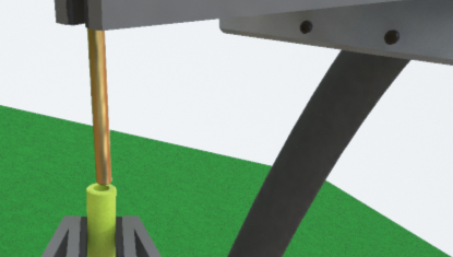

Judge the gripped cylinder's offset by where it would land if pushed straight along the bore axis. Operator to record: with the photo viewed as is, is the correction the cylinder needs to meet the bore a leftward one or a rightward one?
Leftward
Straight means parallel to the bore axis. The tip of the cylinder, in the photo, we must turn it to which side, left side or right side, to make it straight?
left
